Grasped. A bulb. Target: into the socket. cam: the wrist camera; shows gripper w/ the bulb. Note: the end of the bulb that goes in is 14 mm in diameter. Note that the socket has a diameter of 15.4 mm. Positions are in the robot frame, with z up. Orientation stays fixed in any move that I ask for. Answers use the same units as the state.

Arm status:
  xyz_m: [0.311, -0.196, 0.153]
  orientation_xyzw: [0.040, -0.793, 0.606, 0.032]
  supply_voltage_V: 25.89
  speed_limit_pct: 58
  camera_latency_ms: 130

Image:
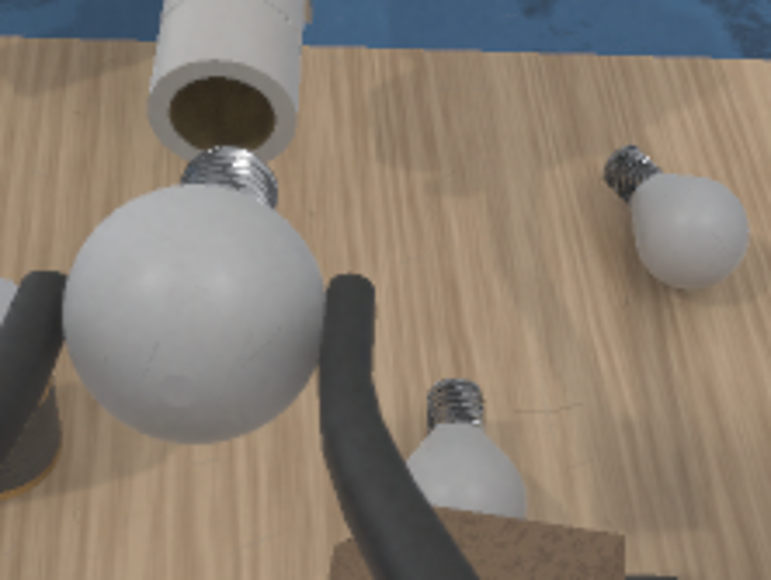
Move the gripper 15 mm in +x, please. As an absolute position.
[0.326, -0.196, 0.153]
